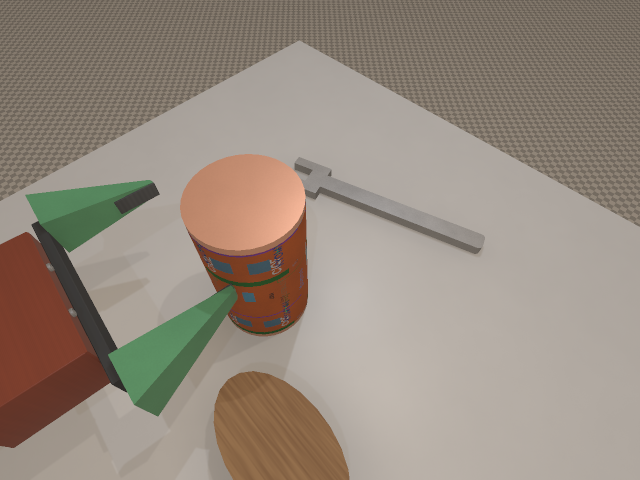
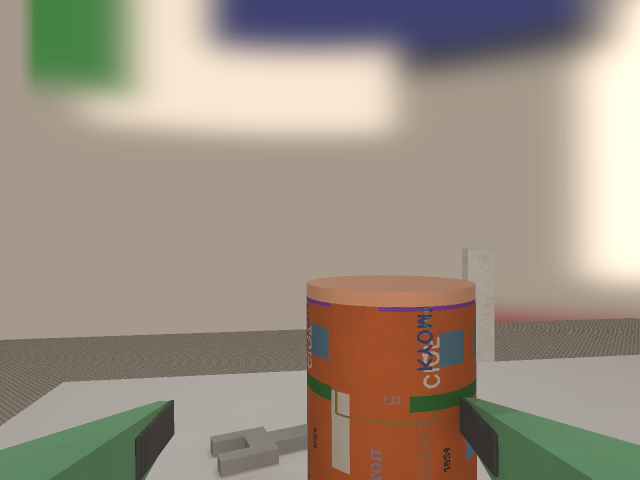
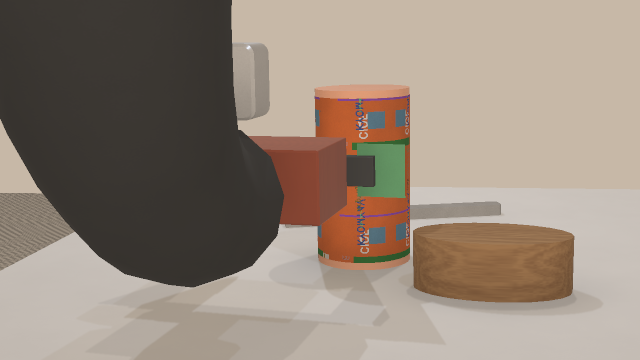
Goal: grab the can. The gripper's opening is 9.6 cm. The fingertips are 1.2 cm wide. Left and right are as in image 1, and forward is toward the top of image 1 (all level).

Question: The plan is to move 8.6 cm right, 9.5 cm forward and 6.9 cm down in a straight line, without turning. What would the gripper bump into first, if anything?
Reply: The can
